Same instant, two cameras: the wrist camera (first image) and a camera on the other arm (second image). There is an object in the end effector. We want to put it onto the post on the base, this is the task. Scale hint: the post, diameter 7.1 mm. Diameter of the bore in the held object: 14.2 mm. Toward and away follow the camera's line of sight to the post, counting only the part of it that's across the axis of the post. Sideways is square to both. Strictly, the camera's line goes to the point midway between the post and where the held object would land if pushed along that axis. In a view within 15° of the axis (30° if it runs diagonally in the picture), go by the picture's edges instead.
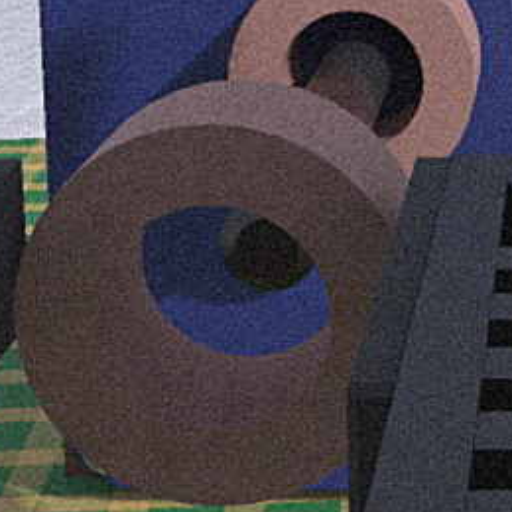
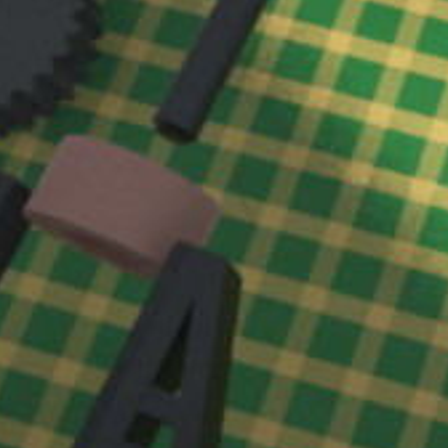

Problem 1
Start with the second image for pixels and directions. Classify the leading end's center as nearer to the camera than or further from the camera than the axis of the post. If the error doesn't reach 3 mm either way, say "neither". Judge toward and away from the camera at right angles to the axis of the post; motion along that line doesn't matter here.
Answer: neither
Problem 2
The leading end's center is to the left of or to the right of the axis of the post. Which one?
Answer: left
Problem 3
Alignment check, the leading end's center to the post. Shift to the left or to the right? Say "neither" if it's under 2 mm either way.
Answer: neither
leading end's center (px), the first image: (247, 255)
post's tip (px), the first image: (266, 249)
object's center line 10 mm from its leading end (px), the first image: (220, 307)
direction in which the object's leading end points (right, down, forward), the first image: [-0.01, -0.15, 0.99]
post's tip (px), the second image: (170, 137)
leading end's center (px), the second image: (143, 175)
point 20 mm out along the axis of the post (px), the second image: (106, 259)
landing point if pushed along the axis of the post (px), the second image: (166, 132)
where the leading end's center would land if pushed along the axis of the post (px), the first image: (265, 222)
